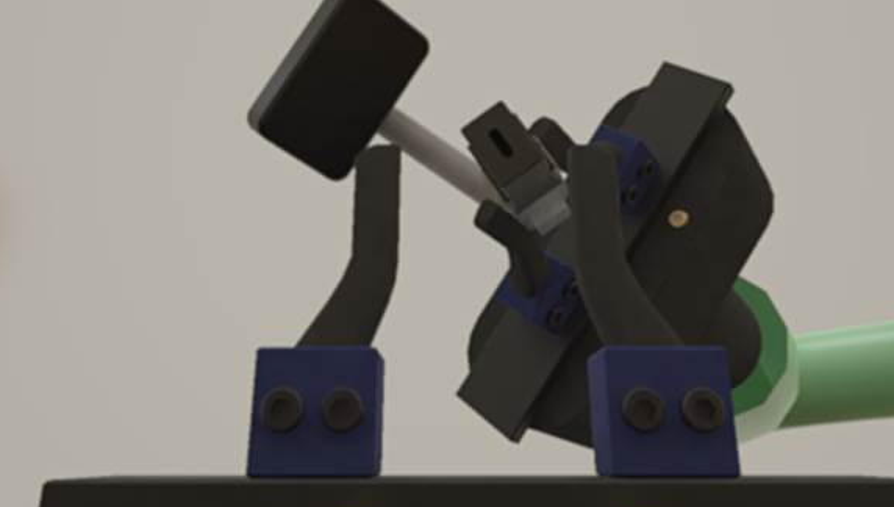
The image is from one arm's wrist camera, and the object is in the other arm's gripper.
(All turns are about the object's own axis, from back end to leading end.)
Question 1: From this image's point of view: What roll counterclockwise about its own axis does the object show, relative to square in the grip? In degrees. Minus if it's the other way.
-23
